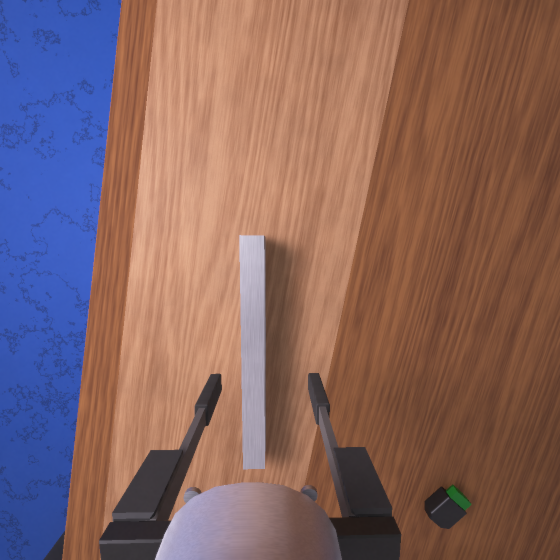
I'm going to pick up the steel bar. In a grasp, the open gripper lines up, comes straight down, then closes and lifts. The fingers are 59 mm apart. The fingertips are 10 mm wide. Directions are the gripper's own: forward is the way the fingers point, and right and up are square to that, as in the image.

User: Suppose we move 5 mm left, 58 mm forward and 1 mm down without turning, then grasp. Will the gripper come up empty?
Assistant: No.

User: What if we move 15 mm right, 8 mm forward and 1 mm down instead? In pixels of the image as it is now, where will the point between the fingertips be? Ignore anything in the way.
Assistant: (286, 377)

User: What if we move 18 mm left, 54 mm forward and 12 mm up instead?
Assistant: (247, 337)

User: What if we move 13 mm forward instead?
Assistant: (265, 372)

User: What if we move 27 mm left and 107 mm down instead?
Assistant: (229, 518)

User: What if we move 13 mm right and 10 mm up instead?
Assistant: (284, 368)

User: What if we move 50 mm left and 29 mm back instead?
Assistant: (174, 410)

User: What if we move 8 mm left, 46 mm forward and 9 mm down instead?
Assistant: (258, 362)
